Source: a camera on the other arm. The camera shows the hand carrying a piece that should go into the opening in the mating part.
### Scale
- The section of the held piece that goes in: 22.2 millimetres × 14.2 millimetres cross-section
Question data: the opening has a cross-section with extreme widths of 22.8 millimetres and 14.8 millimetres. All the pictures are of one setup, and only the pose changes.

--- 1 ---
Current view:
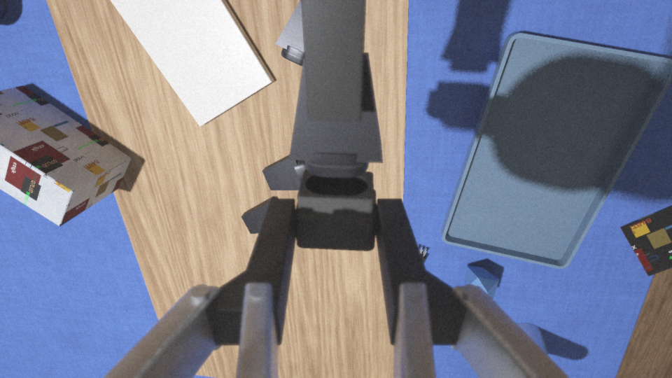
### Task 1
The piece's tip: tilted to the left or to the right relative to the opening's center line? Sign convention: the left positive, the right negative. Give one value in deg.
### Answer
0
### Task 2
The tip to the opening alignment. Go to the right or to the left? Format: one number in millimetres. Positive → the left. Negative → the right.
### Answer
0
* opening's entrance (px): (336, 183)
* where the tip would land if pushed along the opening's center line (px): (336, 183)
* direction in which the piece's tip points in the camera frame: [0.00, 0.82, 0.57]

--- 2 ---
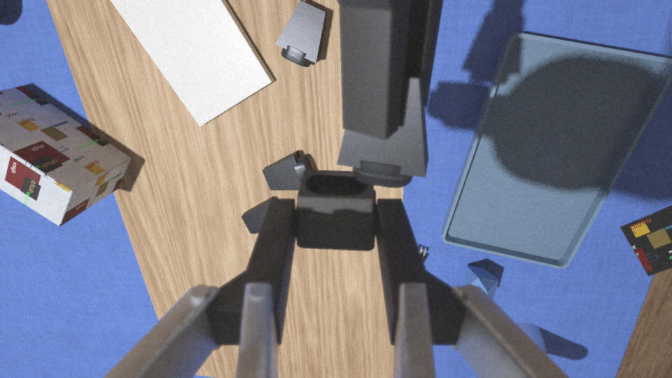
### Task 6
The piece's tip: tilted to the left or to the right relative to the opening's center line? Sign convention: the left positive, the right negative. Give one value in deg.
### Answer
0
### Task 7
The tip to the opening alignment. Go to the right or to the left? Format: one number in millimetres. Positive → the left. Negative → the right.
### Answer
16
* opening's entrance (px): (336, 183)
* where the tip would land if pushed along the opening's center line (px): (381, 178)
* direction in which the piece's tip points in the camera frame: [0.01, 0.82, 0.57]

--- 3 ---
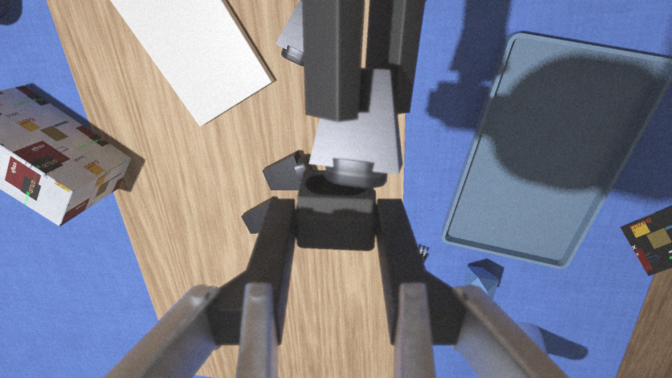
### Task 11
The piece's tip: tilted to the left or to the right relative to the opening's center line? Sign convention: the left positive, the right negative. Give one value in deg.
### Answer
2
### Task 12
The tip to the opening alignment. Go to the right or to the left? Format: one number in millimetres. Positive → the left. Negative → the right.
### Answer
7
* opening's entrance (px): (336, 183)
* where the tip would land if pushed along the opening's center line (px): (355, 184)
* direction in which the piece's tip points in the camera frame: [-0.04, 0.94, 0.35]

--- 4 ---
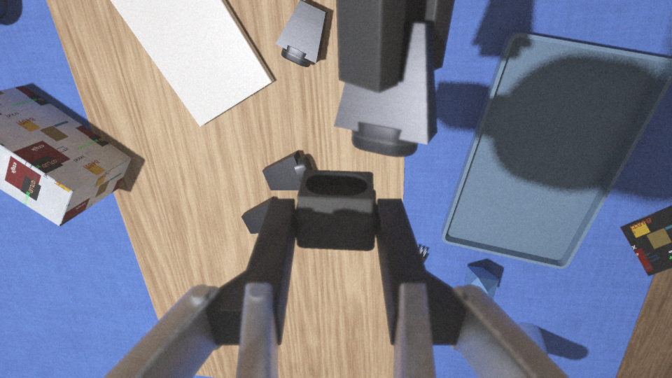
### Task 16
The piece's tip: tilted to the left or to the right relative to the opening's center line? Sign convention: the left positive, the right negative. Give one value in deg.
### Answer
2
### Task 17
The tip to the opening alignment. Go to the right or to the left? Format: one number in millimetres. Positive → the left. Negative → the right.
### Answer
16
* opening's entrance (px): (336, 183)
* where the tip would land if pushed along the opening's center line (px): (380, 187)
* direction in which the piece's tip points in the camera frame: [-0.04, 0.88, 0.47]

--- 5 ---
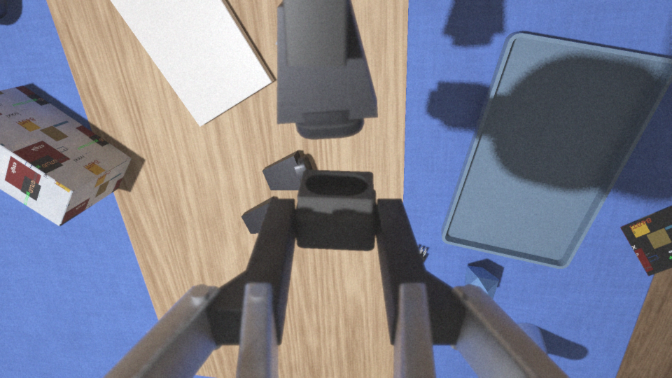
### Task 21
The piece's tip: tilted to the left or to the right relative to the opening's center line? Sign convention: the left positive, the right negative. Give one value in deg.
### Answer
-6
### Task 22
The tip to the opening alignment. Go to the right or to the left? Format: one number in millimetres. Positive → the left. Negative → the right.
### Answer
-2
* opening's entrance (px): (336, 183)
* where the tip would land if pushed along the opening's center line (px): (331, 184)
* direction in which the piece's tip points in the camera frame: [0.11, 0.79, 0.60]

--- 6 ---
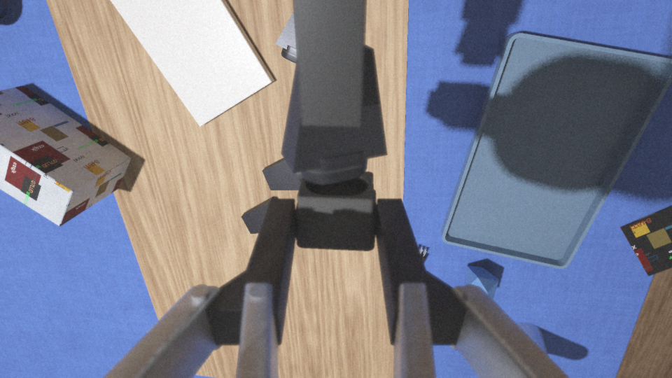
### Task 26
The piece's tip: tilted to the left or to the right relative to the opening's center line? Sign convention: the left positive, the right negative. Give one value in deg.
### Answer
1
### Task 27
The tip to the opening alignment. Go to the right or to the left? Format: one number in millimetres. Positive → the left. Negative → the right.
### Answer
-1
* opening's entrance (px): (336, 183)
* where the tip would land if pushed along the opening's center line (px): (334, 199)
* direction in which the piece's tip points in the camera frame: [-0.02, 0.83, 0.55]

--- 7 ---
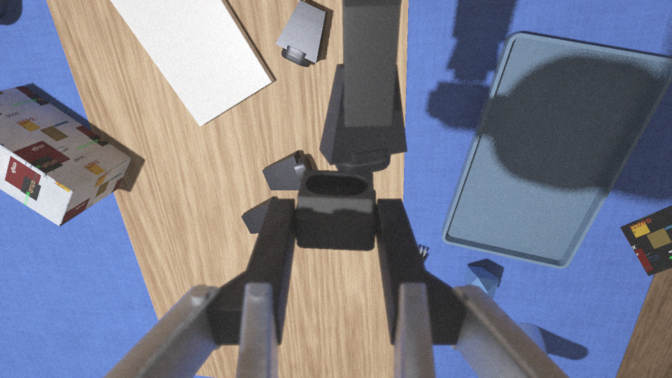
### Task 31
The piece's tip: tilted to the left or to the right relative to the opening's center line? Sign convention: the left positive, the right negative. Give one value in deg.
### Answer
0
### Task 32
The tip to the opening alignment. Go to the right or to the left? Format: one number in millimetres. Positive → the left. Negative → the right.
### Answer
9
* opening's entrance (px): (336, 183)
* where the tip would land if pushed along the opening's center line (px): (362, 165)
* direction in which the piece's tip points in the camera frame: [0.00, 0.84, 0.55]
